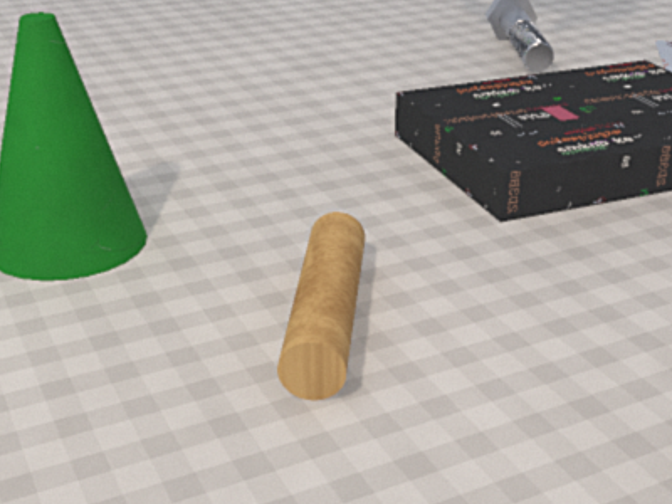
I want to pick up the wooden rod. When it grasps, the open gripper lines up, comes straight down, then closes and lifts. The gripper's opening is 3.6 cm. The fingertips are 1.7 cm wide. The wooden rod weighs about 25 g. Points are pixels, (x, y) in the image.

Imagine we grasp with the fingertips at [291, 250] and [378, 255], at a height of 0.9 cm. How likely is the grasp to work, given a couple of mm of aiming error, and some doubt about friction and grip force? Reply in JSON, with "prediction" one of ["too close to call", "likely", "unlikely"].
{"prediction": "likely"}
